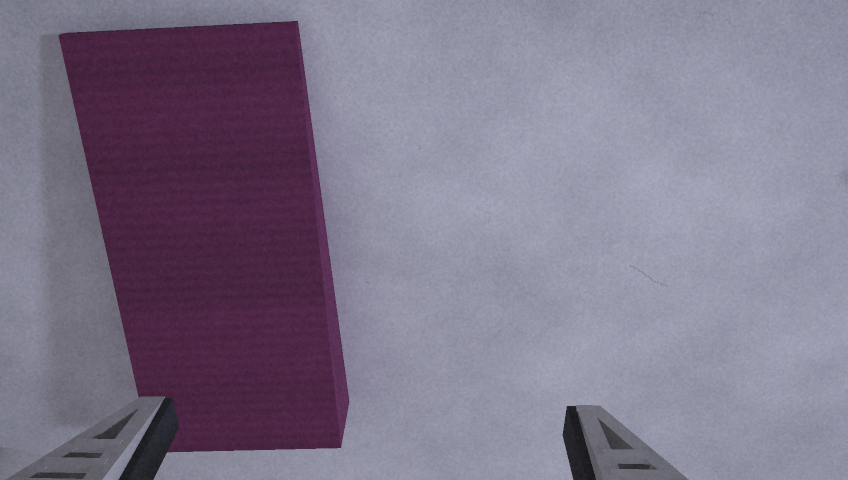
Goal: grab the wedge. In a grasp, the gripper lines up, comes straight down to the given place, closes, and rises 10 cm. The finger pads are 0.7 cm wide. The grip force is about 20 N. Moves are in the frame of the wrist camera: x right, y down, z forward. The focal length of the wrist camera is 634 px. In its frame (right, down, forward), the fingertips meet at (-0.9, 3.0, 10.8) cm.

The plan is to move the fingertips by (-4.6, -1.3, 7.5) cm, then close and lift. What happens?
It's held firmly, and lifts cleanly.
